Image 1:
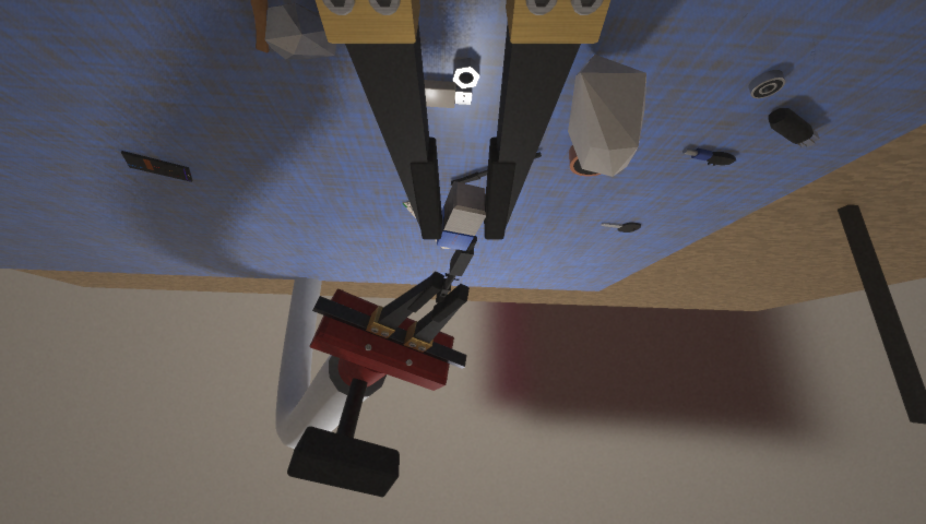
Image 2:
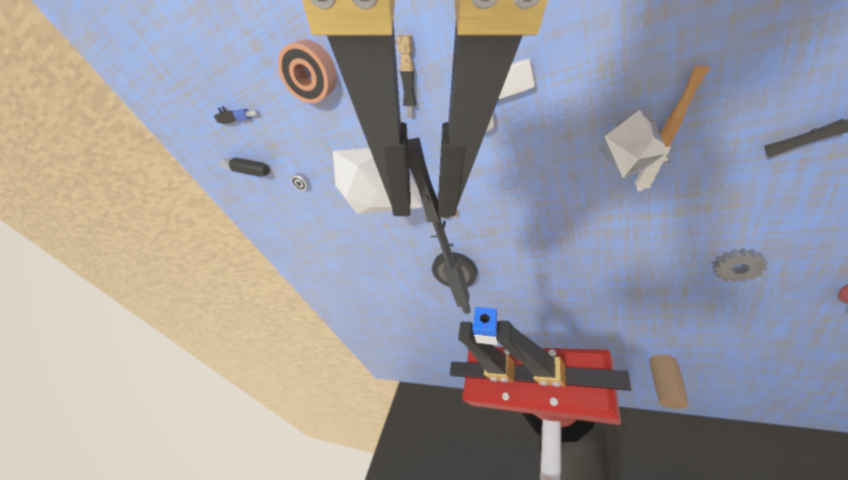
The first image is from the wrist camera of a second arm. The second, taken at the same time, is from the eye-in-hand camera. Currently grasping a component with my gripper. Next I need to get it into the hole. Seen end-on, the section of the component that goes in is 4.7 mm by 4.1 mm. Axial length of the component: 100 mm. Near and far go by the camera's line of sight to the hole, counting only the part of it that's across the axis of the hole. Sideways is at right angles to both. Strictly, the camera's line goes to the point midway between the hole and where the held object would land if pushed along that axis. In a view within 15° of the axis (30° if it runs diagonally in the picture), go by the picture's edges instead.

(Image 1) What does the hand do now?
Swing the component's tail end 12.7° to the near side, pivoting on its leading end. Shift the component 8.0 mm left and 5.8 mm to the near side. Then slide it straight in.
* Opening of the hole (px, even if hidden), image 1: (451, 235)
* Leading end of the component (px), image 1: (472, 238)
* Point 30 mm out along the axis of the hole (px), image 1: (433, 271)
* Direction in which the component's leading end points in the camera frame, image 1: [0.20, -0.34, -0.92]
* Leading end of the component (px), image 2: (467, 311)
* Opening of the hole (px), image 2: (484, 318)
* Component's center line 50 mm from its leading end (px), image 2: (445, 245)
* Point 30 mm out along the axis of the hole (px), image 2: (480, 293)
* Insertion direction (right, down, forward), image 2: [0.22, 0.57, 0.79]
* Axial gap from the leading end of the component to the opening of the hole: 2.2 mm
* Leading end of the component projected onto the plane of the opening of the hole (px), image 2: (467, 312)
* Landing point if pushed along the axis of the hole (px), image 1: (474, 235)
